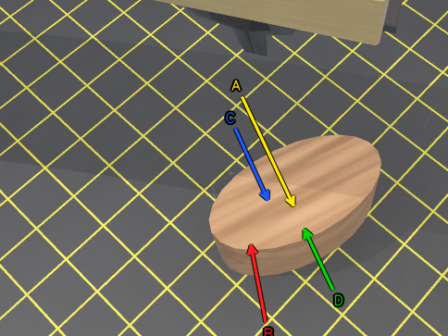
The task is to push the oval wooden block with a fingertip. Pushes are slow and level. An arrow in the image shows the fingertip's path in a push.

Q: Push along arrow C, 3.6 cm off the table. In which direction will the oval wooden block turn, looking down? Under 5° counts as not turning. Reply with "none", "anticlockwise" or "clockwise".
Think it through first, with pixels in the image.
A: The push goes from (235, 129) to (267, 199).
In the image, it goes mostly down.
The center of mass is at (297, 206). Projected to the push's height, it's at (297, 194).
The push's line passes left of the center of mass.
Pushing down, left of the center of mass, turns it counterclockwise.
Answer: anticlockwise
